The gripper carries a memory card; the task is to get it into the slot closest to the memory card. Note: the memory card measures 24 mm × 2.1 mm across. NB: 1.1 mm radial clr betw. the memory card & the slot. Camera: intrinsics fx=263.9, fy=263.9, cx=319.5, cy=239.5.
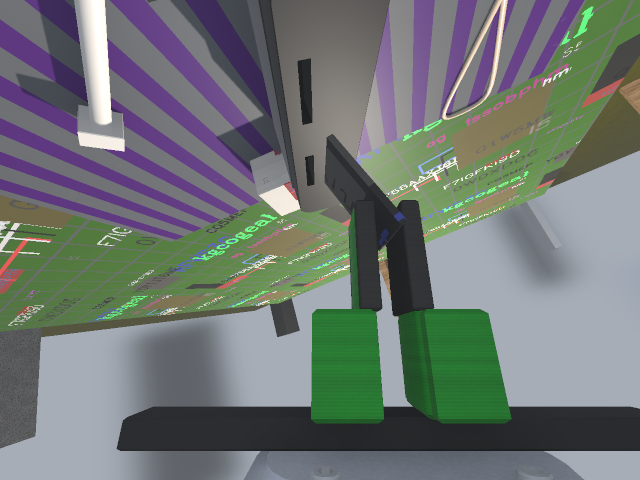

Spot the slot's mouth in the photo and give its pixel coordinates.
(306, 96)

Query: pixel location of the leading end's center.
(327, 160)

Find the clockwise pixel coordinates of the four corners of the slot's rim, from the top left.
(297, 60), (310, 58), (312, 122), (302, 125)

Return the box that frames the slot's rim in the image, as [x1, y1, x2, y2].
[297, 58, 312, 125]

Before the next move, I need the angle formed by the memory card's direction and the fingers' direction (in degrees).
35

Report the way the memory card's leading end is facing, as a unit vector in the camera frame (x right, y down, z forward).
[-0.57, -0.78, 0.25]

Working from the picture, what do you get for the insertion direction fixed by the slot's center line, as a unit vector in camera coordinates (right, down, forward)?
[-0.28, -0.90, 0.32]

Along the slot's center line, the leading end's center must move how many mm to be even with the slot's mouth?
27.0 mm

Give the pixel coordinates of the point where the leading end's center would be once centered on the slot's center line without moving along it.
(328, 157)

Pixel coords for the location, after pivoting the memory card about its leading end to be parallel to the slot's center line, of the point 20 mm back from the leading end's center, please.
(347, 214)

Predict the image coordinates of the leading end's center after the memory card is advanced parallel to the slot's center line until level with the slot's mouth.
(305, 99)

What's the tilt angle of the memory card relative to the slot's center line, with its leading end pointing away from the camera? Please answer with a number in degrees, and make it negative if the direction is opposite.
-6

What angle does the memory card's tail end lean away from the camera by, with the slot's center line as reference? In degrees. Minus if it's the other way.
6

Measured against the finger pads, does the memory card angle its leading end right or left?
left

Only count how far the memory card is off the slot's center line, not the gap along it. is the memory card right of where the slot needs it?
no

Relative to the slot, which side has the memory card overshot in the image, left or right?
Left

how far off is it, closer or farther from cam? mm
farther, 1.3 mm

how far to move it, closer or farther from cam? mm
closer, 1.3 mm

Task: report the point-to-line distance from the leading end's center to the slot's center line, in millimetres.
1.5
